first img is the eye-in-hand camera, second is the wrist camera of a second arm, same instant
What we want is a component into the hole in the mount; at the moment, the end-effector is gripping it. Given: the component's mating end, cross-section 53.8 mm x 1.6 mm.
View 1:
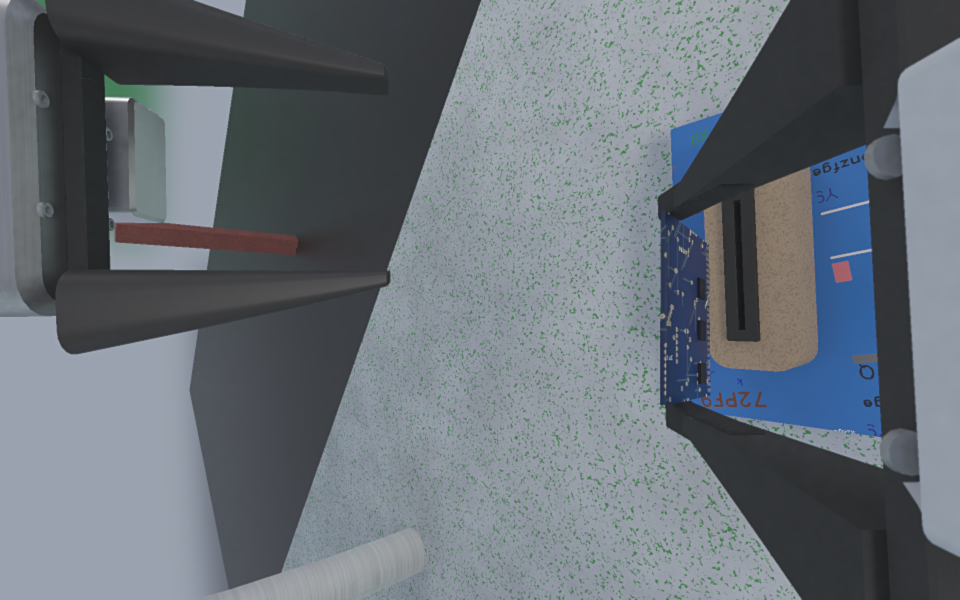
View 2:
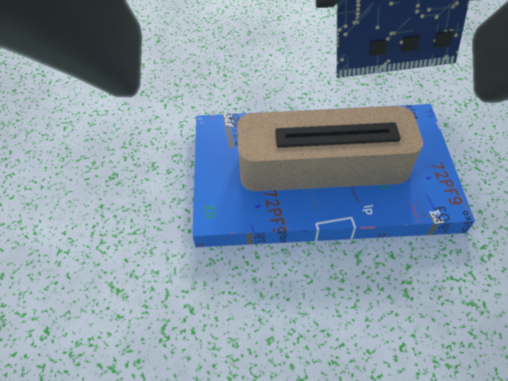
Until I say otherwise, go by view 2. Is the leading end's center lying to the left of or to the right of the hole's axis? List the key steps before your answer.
Leading end at (395, 69), hole at (337, 133)
Gap along the axis ≈ 39.5 mm
Pushed straight in, it lands at (378, 128)
Its miss has a component of 38.6 px to the right
Scale that way ≈ 1.94 px/mm
Offset = 38.6 / 1.94 = 19.9 mm
Final answer: right

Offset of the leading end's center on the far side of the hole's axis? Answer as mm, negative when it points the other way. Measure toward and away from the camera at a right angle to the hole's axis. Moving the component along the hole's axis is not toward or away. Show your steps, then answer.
View 2: leading end at (395, 69), hole at (337, 133)
View 1: leading end at (707, 318), hole at (739, 264)
Let g be the gap along the axis, d the offset away from view 2's camera, and s the offset to the right in view 2
s ≈ 19.9 mm
In view 2 it looks 32.7 mm out along the axis: 0.67 g + 0.74 d - 0.04 s = 32.7
In view 1 it looks 5.4 mm out along the axis: 0.32 g - 0.94 d + 0.07 s = 5.4
Solving: g = 39.8 mm, d = 9.3 mm
Final answer: 9.3

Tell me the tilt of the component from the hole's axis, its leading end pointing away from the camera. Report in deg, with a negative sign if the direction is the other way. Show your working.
Leading end at (395, 69)
30 mm back along its center line: (402, 7)
If it were straight, that would be at (412, 12)
The difference has a component of 4.7 px further from the camera
At about 1.44 px/mm, that's 4.7 / 1.44 = 3.3 mm
Its back end leans asin(3.3 / 30) = 6° that way, so its leading end points nearer to the camera
Final answer: -6

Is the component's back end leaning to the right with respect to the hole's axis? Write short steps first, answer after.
Leading end at (395, 69)
30 mm back along its center line: (402, 7)
If it were straight, that would be at (412, 12)
The difference has a component of 10.5 px to the left
At about 2.52 px/mm, that's 10.5 / 2.52 = 4.2 mm
Its back end leans asin(4.2 / 30) = 8° that way, so its leading end points to the right
Final answer: no
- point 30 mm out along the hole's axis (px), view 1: (710, 260)
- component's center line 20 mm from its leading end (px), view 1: (691, 314)
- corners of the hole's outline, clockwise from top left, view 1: (733, 200), (739, 199), (745, 329), (738, 329)
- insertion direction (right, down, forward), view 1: [0.75, 0.01, 0.66]
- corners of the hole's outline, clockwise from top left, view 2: (285, 134), (388, 128), (389, 132), (285, 137)
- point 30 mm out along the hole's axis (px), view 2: (345, 90)
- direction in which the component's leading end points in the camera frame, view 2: [0.12, 0.69, 0.72]
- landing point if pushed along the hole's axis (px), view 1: (746, 316)
